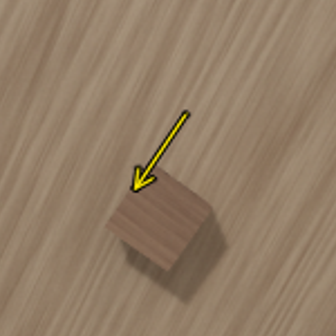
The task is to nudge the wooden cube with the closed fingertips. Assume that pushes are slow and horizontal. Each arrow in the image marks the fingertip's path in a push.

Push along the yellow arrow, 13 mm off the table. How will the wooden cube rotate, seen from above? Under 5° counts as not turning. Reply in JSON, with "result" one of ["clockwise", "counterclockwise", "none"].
{"result": "counterclockwise"}

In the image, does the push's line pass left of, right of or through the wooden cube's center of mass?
Left of it

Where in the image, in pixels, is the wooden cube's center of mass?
(160, 215)

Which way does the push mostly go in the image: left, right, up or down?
down

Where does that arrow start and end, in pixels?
From (186, 114) to (135, 188)
